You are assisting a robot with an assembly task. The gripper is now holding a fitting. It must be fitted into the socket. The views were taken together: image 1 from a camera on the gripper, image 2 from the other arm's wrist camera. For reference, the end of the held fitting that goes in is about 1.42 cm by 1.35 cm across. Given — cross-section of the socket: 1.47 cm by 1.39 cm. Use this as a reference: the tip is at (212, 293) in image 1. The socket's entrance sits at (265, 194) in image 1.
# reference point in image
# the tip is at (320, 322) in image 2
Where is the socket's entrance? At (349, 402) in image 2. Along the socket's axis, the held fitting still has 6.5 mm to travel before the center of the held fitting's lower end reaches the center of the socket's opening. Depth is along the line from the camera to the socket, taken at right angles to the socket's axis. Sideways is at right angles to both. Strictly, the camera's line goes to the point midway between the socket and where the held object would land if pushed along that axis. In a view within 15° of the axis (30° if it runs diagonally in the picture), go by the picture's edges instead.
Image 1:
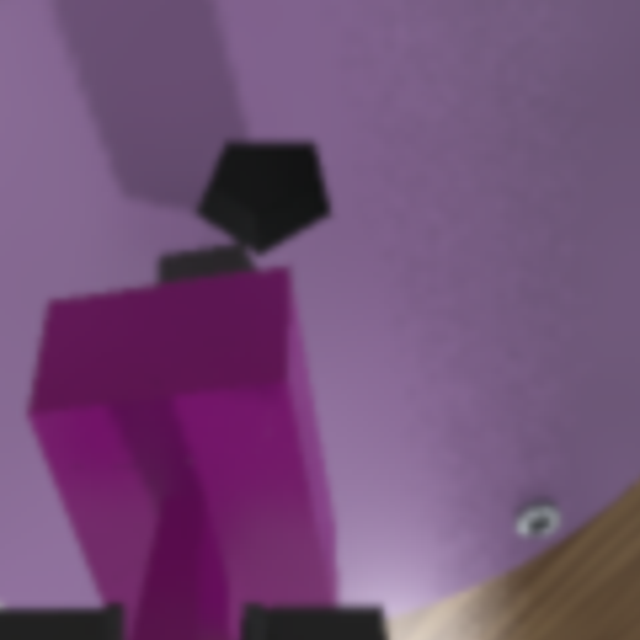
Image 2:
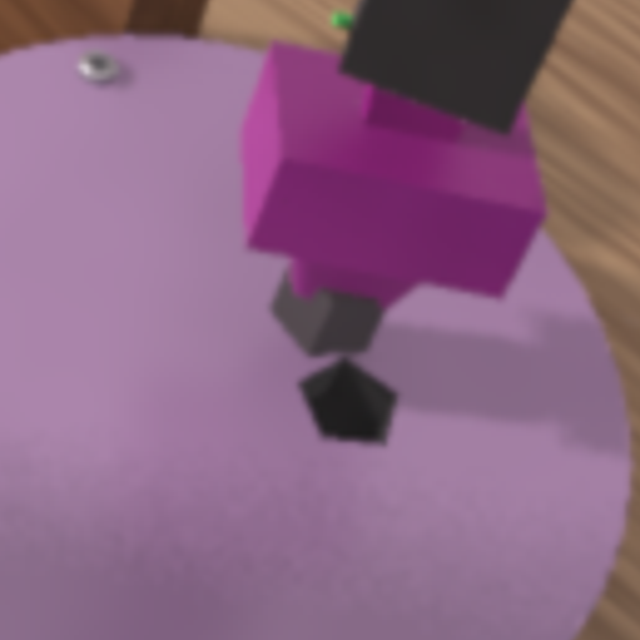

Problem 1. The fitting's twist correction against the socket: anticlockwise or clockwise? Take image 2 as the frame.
The twist correction is clockwise.
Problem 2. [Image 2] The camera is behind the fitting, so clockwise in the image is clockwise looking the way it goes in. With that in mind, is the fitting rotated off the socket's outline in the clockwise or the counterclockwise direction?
It's rotated off in the counterclockwise direction.
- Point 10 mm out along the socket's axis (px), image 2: (373, 357)
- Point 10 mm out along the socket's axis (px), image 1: (273, 253)
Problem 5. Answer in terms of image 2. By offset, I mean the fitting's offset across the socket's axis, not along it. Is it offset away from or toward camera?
Away
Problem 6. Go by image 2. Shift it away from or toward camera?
Toward
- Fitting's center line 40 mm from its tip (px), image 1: (193, 580)
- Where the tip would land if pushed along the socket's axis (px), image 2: (306, 351)
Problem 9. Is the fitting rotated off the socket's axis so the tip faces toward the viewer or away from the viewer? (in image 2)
Toward
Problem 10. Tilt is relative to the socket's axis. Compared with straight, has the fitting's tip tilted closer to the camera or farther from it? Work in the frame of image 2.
Closer to the camera.
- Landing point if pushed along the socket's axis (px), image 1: (209, 255)
